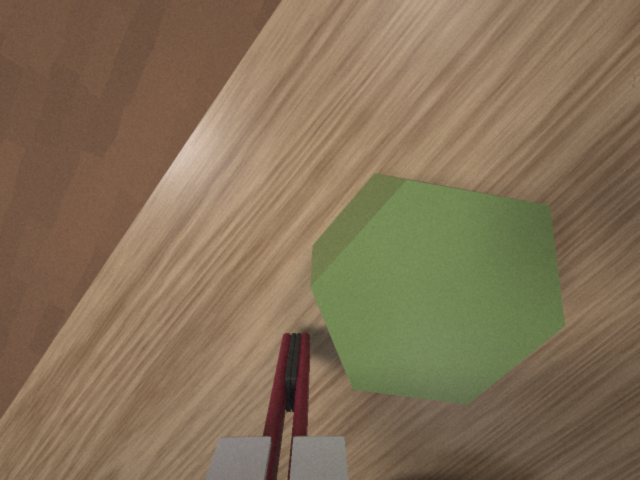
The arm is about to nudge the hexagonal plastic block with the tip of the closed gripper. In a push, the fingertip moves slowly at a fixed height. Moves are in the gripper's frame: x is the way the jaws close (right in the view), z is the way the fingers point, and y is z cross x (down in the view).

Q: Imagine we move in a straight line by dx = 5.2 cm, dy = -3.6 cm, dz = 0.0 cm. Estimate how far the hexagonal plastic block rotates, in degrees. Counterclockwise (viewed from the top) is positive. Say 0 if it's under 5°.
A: 14
